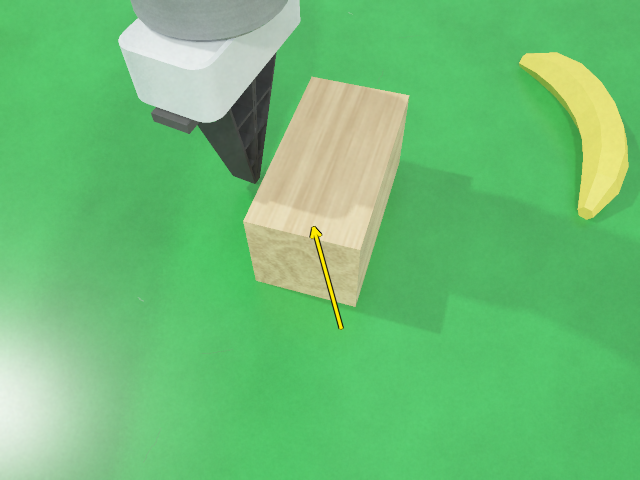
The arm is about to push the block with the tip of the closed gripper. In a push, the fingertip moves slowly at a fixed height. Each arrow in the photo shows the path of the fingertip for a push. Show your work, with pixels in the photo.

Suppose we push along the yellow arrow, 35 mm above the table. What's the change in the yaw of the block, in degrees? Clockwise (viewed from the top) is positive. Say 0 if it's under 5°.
Center of mass: (332, 187)
Path: (341, 327) to (313, 228)
Looking along the push, its line passes 17 mm left of the center of mass.
Pushing on the left turns it clockwise.
Answer: 10
